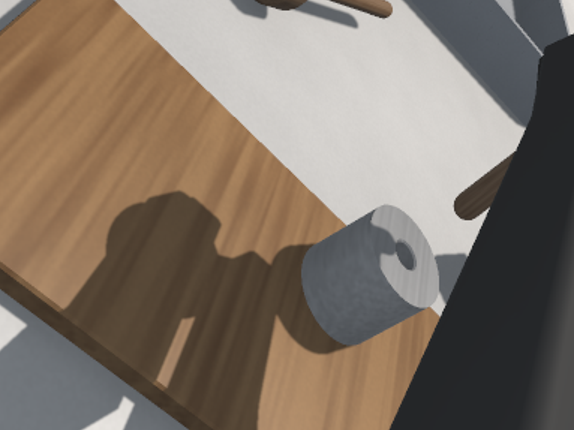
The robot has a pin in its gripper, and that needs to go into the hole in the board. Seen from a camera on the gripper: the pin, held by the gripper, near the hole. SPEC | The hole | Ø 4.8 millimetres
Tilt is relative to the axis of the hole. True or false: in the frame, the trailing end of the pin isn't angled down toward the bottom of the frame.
True

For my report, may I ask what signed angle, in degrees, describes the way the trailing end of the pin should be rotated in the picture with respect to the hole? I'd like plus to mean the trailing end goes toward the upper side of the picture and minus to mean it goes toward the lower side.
-7°

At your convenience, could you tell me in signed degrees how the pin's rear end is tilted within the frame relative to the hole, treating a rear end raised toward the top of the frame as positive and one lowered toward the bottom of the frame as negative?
+7°

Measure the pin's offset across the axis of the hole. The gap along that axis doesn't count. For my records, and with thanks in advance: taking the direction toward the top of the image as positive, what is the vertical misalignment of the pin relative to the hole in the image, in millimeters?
+2 mm

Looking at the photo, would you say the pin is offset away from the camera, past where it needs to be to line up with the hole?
Yes
